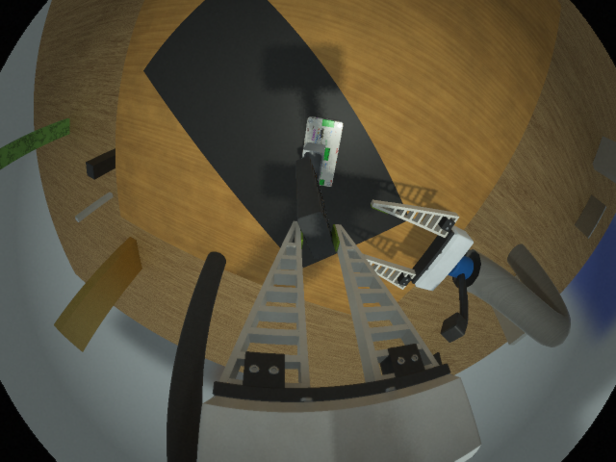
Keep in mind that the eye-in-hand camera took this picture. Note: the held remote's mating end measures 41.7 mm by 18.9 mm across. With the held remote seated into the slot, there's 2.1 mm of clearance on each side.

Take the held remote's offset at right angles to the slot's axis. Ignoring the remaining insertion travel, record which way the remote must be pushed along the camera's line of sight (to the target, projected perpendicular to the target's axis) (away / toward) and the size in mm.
Toward, 3 mm

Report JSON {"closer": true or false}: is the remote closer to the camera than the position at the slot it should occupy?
{"closer": false}

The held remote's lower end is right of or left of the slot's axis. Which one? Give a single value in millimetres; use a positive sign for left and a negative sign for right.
3

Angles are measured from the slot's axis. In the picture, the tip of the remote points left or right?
left

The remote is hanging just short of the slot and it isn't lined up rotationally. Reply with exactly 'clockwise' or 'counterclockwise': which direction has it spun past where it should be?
counterclockwise

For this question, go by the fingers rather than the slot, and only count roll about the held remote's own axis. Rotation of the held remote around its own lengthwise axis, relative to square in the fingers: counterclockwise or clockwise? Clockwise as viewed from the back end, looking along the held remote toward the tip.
counterclockwise
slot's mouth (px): (310, 169)
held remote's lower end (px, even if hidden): (307, 172)
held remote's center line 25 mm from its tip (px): (308, 179)
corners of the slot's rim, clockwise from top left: (304, 151), (322, 154), (317, 186), (300, 183)
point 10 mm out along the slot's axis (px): (310, 171)

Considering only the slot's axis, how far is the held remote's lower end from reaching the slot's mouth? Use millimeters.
Can't tell exactly from this far: roughly 0 to 20 mm. A closer look would help.
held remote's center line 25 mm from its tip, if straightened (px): (305, 178)
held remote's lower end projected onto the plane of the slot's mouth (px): (308, 170)
